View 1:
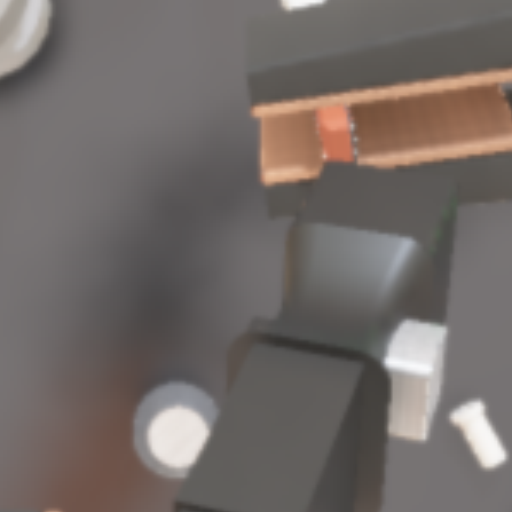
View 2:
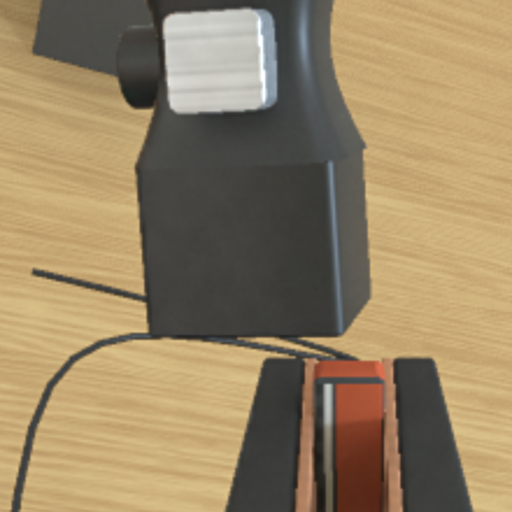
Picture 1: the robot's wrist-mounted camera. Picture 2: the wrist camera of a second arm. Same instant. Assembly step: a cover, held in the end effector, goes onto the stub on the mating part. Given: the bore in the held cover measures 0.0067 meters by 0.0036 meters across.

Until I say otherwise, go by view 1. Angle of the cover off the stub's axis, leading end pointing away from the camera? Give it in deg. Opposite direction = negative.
-1

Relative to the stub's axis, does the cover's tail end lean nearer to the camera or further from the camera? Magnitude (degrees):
Further, 1 degree

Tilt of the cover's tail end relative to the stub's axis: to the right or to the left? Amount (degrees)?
Left, 19 degrees

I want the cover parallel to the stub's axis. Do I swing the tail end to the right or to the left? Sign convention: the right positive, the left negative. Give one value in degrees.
19

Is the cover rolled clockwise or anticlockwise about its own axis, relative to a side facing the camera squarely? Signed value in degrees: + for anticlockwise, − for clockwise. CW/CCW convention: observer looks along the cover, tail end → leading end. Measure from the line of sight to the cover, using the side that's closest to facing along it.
16

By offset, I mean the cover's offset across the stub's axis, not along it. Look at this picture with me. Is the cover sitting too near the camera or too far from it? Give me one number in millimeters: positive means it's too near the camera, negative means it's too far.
-7 mm

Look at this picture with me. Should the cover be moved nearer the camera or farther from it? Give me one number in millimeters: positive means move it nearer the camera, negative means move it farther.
+7 mm

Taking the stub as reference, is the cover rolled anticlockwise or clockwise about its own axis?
Clockwise

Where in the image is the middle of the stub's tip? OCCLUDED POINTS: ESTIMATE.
(340, 151)

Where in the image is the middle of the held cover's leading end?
(386, 240)

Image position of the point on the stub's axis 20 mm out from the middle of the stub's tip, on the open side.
(361, 236)

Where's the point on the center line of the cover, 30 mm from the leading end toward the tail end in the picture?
(307, 426)

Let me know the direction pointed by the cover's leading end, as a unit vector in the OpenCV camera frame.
[0.32, -0.48, 0.82]

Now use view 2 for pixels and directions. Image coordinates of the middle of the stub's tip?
(349, 365)

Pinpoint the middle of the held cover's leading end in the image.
(265, 317)

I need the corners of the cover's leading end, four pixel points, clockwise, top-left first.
(144, 339), (199, 300), (373, 297), (344, 338)

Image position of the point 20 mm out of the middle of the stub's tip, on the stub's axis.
(349, 157)

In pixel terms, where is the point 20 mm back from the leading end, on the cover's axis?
(248, 73)

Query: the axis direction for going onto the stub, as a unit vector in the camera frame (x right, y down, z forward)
[0.00, 0.91, 0.41]

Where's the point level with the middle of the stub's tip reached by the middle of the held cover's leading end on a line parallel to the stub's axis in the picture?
(267, 386)

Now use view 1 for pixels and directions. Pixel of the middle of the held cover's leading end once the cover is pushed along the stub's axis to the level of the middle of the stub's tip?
(378, 211)

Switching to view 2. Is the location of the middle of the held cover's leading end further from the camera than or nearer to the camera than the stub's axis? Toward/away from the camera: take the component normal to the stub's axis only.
Nearer
